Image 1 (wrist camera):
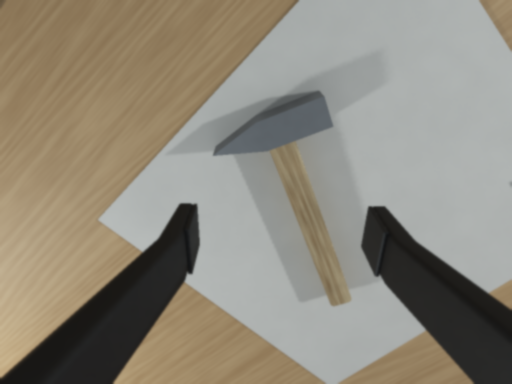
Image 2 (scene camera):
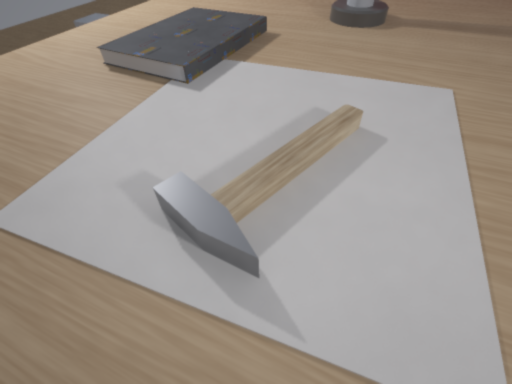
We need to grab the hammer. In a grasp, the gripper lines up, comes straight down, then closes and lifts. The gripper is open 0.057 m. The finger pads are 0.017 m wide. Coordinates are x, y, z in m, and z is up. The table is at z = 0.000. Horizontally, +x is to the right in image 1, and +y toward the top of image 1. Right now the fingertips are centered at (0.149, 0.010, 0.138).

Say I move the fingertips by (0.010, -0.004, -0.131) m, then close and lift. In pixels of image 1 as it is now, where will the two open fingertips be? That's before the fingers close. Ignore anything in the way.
(241, 130) and (324, 131)

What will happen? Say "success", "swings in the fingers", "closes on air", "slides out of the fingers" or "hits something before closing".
hits something before closing

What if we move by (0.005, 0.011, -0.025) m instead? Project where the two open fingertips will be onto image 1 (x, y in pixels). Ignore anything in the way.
(218, 168) and (362, 170)

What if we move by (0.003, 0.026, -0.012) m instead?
(208, 140) and (374, 143)

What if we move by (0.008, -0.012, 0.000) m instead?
(222, 252) and (380, 254)

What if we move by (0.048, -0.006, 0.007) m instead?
(340, 250) and (509, 253)

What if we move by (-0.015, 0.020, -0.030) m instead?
(169, 140) and (312, 142)

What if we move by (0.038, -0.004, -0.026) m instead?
(299, 199) and (435, 201)

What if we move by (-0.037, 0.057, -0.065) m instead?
(127, 37) and (256, 39)

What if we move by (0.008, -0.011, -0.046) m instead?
(231, 194) and (350, 195)
